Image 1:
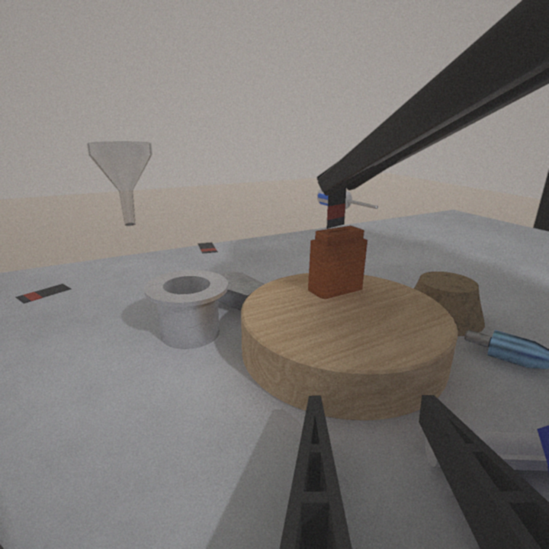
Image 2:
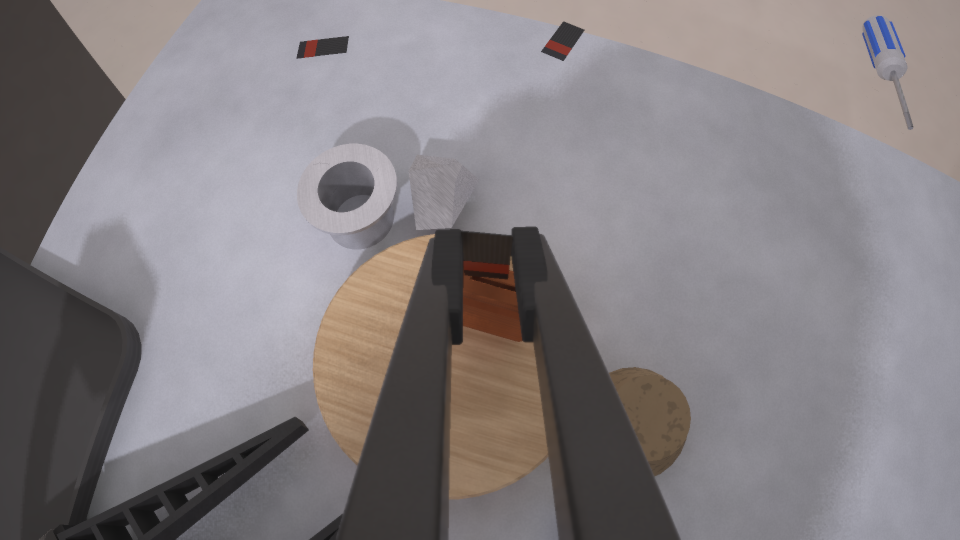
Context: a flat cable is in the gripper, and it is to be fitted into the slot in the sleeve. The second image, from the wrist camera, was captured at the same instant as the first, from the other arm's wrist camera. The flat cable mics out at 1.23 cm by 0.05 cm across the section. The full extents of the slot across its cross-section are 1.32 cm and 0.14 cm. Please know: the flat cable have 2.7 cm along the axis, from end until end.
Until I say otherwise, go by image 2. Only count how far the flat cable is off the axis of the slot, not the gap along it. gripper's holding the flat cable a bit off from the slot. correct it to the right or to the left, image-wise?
to the right

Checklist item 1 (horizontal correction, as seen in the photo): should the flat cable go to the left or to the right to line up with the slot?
Right

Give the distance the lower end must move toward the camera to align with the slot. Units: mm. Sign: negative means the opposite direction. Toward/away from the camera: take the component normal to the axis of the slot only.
+1.2

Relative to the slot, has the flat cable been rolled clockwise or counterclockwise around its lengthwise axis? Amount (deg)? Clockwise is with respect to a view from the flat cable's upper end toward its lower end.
counterclockwise, 11 degrees

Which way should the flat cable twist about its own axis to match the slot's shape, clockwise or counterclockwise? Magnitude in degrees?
clockwise, 11 degrees

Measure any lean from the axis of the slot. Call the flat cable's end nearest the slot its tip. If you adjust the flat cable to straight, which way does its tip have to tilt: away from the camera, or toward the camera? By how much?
Away from the camera, 2 degrees

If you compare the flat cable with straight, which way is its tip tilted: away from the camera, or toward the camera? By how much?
Toward the camera, 2 degrees

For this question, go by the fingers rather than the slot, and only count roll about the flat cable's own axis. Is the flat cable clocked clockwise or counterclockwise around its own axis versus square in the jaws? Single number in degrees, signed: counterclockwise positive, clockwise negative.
-8
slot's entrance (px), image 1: (340, 230)
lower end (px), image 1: (335, 226)
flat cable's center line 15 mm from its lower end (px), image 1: (337, 193)
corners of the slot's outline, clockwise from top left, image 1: (327, 231), (350, 228), (352, 228), (329, 232)
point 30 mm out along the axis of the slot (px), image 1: (345, 163)
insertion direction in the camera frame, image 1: [-0.02, 0.93, 0.37]
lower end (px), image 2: (486, 276)
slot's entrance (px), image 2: (493, 283)
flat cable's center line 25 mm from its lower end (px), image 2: (487, 236)
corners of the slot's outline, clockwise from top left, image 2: (472, 274), (517, 287), (515, 291), (470, 278)
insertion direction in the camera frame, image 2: [0.01, 0.36, 0.93]
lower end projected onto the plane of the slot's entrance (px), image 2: (486, 279)
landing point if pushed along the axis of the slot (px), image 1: (335, 230)

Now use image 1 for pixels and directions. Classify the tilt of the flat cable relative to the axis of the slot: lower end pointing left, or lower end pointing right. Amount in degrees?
right, 1 degree

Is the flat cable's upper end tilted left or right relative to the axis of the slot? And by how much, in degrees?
left, 1 degree
